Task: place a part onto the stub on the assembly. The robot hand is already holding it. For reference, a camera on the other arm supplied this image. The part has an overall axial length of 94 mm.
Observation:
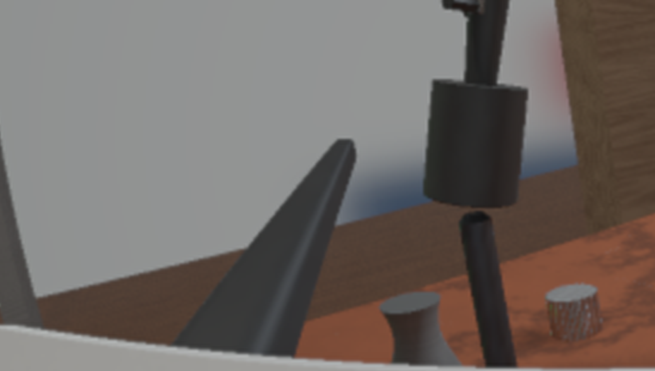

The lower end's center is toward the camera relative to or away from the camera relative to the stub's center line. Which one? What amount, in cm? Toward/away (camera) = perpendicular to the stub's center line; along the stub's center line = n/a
0.39 cm away
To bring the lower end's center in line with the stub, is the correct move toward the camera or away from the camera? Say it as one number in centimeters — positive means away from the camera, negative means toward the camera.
-0.39
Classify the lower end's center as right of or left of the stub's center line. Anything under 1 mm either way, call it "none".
none
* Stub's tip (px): [473, 213]
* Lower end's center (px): [470, 197]
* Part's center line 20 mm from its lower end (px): [479, 91]
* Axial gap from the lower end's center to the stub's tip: 0.23 cm
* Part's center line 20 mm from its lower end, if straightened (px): [453, 91]
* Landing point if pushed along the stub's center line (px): [472, 209]
